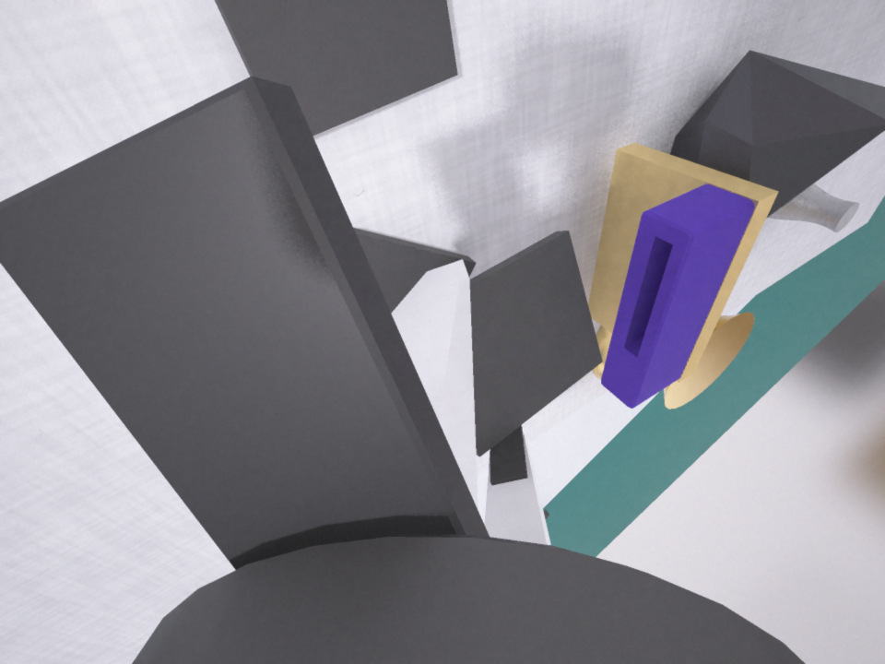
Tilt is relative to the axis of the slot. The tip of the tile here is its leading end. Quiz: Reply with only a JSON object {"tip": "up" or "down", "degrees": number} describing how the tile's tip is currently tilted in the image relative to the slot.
{"tip": "up", "degrees": 6}
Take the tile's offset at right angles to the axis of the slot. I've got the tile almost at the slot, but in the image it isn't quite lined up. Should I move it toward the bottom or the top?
bottom
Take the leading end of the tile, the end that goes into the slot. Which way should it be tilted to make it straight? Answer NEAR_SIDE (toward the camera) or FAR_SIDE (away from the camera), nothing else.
NEAR_SIDE
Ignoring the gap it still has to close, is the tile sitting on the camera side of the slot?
No
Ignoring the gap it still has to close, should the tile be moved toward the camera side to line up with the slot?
Yes
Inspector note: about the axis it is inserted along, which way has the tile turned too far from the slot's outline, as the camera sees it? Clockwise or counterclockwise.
counterclockwise
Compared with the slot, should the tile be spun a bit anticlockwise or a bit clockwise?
clockwise
